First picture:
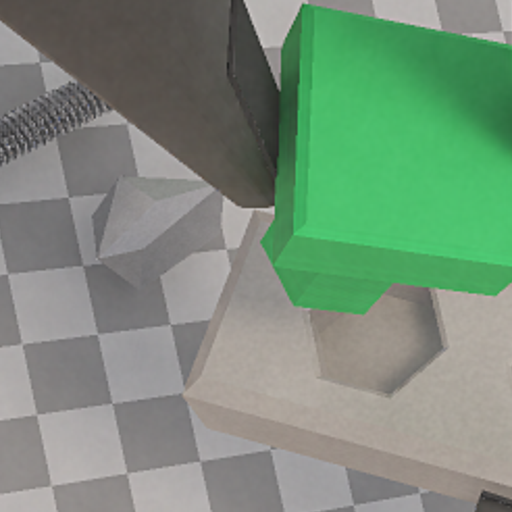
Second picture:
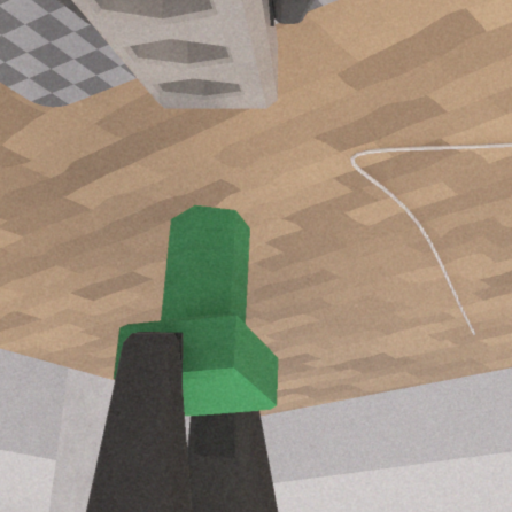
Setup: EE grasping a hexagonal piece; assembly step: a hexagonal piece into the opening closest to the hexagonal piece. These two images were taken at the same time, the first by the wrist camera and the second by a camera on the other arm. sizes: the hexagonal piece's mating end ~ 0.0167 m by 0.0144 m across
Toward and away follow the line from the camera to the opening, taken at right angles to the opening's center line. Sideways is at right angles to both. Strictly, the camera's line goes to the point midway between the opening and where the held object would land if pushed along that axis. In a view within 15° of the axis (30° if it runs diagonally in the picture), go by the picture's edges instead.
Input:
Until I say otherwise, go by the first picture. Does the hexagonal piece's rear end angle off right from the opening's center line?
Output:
Yes
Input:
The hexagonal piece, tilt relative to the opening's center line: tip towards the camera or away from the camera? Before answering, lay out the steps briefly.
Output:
Tip at (331,251)
30 mm back along its center line: (400,160)
If it were straight, that would be at (277,119)
The difference has a component of 65.6 px towards the camera
At about 8.87 px/mm, that's 65.6 / 8.87 = 7.4 mm
Its rear end leans asin(7.4 / 30) = 14° that way, so its tip points away from the camera
Final answer: Away
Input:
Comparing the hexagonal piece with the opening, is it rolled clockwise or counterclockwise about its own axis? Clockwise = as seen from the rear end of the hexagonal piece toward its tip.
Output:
Counterclockwise
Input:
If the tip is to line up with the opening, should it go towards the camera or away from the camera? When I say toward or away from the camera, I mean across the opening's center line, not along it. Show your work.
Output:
The first picture: tip at (331,251), opening at (374,327)
The second picture: tip at (210,223), opening at (199,89)
Let g be the gap along the axis, d the offset away from the first picture's camera, and s the offset to the right in the first picture
s ≈ -1.6 mm
In the first picture it looks 10.0 mm out along the axis: 0.42 g + 0.91 d + 0.01 s = 10.0
In the second picture it looks 27.6 mm out along the axis: 0.98 g + 0.15 d - 0.15 s = 27.6
Solving: g = 28.2 mm, d = -2.0 mm
Final answer: Away
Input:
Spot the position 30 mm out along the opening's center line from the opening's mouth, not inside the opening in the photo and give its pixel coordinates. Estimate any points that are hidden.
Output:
(335,226)
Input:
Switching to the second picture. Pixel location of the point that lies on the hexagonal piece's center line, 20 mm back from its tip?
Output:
(204,313)
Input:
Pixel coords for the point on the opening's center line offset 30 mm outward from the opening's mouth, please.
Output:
(198,231)
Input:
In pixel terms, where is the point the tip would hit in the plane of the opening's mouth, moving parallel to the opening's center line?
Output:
(211,89)
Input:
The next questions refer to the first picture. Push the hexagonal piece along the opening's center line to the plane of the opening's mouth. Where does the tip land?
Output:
(368,344)
